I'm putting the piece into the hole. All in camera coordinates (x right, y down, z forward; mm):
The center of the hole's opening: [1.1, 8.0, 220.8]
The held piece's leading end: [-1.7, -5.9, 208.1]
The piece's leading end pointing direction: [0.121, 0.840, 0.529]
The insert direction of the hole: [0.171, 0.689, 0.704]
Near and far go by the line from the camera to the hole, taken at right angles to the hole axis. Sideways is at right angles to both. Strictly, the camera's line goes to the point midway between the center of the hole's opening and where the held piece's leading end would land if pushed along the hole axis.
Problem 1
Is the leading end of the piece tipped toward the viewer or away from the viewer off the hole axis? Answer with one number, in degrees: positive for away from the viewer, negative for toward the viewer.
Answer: -13

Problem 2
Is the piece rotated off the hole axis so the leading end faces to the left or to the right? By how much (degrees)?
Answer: left, 5°

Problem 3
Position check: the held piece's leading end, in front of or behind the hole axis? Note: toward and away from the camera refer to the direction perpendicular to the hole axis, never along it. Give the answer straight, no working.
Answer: behind

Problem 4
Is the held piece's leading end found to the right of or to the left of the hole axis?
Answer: right
